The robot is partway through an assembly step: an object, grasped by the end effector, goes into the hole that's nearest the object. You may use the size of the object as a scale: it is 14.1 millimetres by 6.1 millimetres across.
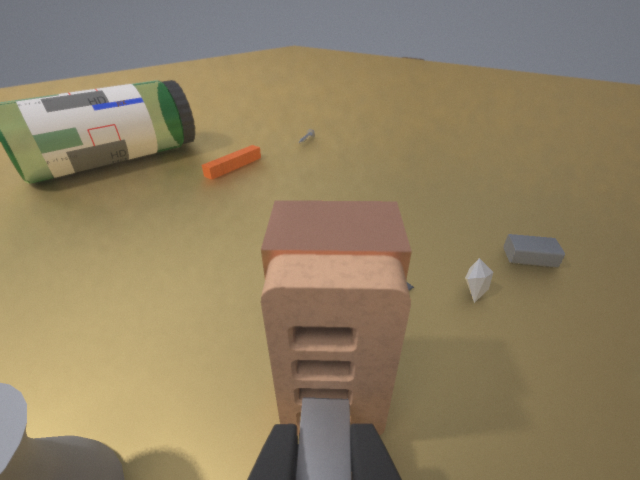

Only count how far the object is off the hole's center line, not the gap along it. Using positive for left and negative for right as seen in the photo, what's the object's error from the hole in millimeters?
-1 mm

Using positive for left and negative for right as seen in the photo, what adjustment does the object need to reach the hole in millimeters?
+1 mm

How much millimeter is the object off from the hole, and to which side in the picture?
1 mm to the right
